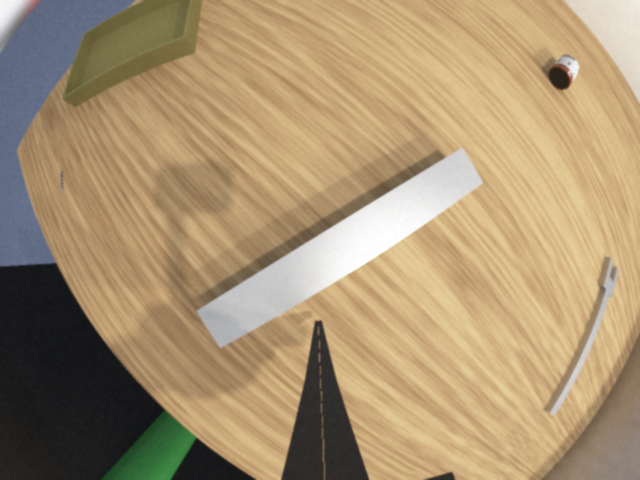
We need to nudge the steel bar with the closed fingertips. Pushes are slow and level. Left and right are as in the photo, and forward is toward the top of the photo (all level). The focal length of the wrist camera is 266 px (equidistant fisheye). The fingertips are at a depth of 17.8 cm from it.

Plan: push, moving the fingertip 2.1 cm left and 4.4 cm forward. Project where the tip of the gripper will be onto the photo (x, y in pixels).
[287, 259]

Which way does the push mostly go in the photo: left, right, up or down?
up

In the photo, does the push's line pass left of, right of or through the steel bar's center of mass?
Left of it

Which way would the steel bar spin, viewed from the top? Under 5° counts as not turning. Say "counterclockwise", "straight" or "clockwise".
clockwise

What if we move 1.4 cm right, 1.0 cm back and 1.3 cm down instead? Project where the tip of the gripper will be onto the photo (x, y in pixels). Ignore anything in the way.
[337, 329]

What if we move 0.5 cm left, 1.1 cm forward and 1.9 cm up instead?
[310, 314]

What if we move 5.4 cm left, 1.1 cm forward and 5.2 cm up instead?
[215, 327]
